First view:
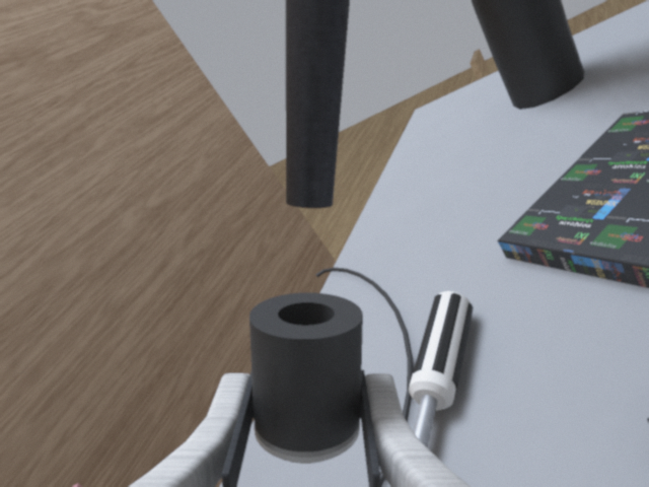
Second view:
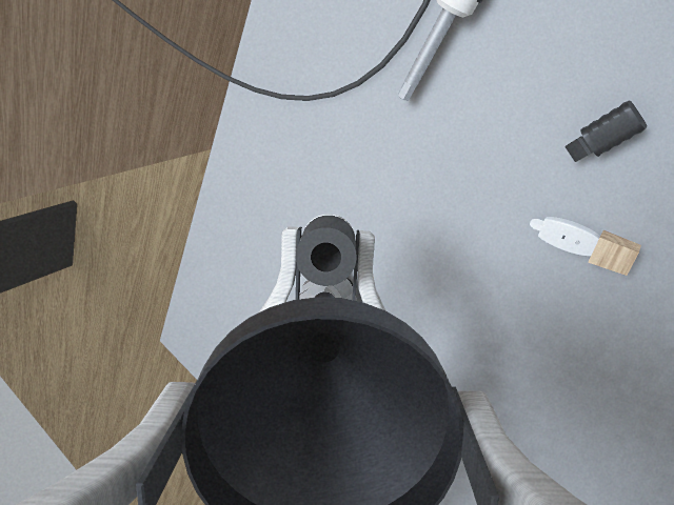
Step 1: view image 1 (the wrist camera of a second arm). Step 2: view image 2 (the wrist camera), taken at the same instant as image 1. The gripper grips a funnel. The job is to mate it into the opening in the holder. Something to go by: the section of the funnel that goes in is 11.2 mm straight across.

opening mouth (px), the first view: (306, 313)
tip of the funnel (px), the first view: (309, 203)
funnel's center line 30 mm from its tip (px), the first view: (316, 34)
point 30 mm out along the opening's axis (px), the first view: (305, 180)
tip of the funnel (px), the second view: (324, 303)
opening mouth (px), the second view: (325, 257)
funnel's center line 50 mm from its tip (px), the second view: (323, 369)
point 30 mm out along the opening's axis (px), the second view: (322, 280)
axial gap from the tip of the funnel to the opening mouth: 27.0 mm
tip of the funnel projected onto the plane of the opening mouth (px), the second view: (327, 280)
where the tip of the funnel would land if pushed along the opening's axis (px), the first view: (310, 333)

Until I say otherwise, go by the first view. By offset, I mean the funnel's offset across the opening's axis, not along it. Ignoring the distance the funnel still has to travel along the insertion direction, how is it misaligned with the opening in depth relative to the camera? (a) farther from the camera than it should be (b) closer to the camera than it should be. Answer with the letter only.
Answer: b

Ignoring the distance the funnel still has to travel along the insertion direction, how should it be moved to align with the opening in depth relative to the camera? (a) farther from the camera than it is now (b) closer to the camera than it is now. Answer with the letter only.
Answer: a

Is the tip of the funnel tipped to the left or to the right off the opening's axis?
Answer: left

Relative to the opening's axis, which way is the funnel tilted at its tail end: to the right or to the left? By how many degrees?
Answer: right, 2.7°
